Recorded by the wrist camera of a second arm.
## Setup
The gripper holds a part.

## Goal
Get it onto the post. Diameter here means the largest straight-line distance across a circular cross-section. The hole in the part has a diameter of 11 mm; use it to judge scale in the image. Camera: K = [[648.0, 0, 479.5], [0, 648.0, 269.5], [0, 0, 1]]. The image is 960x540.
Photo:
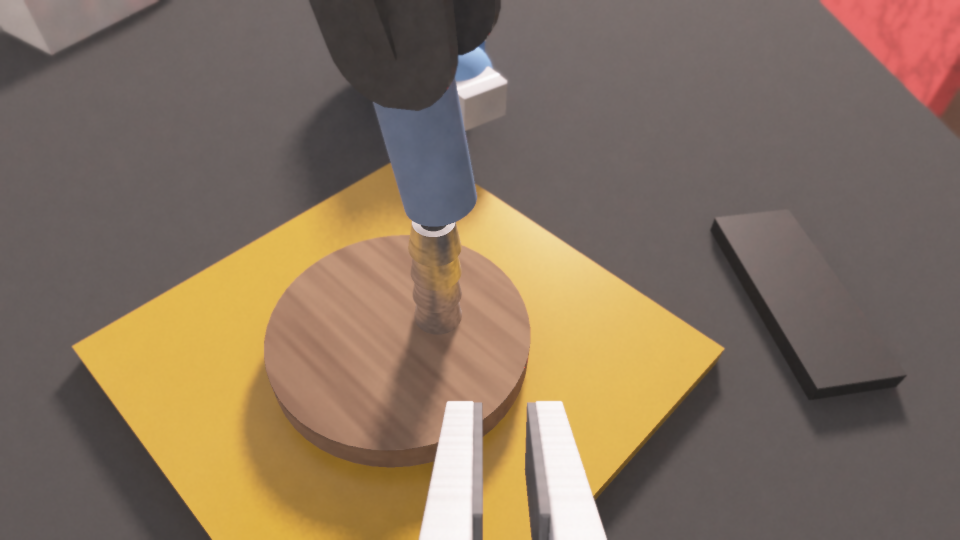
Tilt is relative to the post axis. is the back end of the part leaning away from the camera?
yes

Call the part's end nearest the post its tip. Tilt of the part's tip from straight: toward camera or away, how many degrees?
Toward, 3°

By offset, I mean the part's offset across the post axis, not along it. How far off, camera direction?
1 mm too close to the camera.

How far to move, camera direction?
1 mm away from the camera.

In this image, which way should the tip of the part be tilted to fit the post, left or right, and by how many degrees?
Left, 9 degrees

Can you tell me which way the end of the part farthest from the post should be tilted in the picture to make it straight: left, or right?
Right

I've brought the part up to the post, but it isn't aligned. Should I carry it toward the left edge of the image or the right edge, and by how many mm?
The left edge, 1 mm

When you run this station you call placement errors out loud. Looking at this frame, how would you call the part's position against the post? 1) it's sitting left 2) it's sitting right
2

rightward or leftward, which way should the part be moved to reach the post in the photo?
leftward
